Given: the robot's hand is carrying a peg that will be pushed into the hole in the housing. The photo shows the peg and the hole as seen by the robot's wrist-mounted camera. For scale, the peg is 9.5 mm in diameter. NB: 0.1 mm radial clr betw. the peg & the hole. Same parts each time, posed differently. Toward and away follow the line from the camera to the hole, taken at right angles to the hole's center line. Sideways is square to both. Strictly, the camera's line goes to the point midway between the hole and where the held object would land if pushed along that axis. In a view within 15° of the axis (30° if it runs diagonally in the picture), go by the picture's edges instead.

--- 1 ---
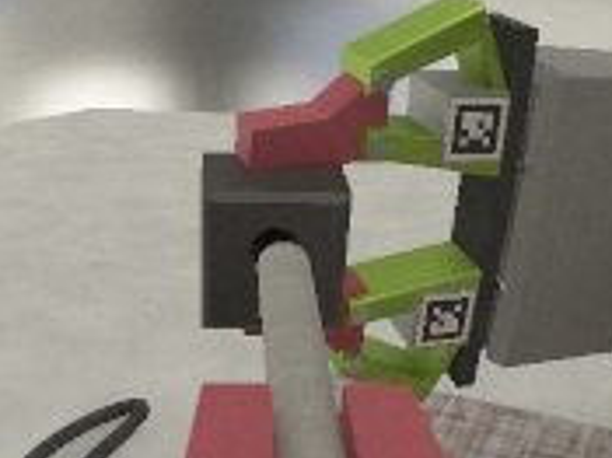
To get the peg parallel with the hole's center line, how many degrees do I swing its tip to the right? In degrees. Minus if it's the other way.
0
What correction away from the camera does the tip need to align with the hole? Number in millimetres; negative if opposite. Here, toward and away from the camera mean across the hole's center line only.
6.6
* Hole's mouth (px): [275, 251]
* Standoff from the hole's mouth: 18.9 mm

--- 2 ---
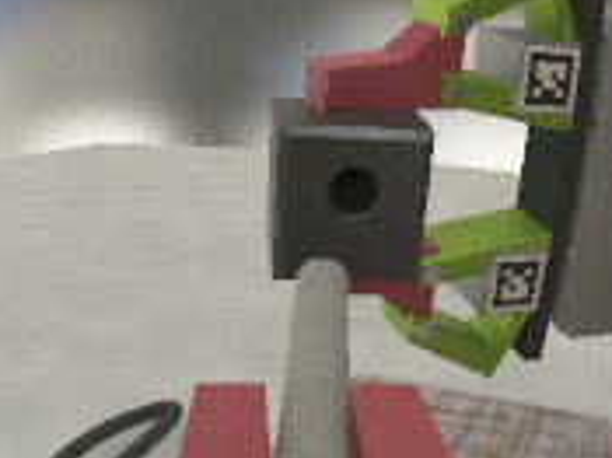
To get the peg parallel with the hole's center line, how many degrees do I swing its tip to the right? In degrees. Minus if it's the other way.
-7
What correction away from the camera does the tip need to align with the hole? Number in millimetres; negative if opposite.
-8.9
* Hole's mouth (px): [354, 192]
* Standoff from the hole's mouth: 15.0 mm
